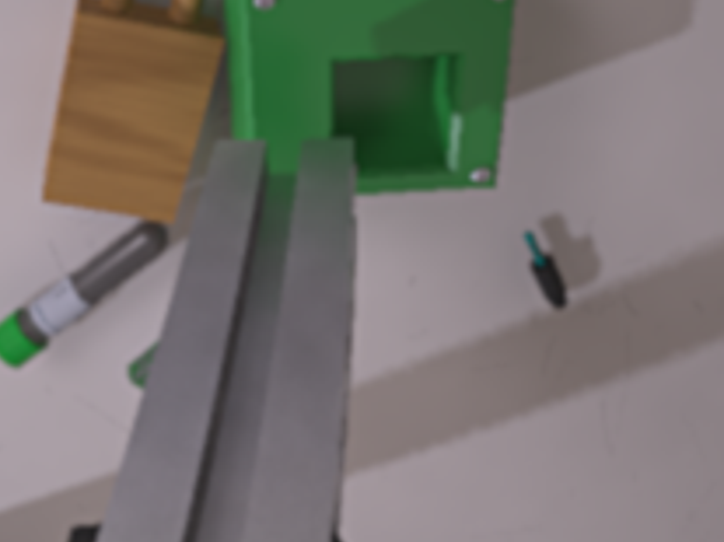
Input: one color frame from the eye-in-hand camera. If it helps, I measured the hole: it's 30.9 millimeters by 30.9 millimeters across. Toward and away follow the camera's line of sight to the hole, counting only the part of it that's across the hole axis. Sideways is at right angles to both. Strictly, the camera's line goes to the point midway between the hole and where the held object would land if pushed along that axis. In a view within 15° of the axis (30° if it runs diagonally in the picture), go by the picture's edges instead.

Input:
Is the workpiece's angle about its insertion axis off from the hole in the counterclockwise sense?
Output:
Yes.
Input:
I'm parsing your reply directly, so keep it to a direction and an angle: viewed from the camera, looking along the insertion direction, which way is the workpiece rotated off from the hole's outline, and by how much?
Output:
counterclockwise 3°
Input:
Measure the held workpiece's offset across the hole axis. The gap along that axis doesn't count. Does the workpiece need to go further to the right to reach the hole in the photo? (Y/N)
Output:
Y
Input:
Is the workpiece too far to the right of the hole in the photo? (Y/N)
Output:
N
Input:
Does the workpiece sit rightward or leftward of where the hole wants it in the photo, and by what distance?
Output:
Leftward, 31 mm
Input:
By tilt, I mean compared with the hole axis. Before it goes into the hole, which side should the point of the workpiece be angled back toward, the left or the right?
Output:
It should be angled back toward the left.
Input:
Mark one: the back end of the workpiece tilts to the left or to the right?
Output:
left
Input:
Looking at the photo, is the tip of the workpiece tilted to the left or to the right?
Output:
To the right.
